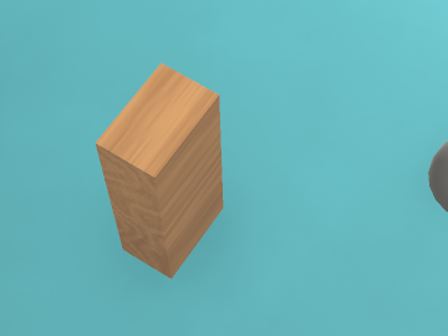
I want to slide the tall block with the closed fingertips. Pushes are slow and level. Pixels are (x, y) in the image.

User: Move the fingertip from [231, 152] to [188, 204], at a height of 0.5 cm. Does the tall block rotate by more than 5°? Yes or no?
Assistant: No

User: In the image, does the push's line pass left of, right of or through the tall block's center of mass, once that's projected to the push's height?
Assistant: Through it
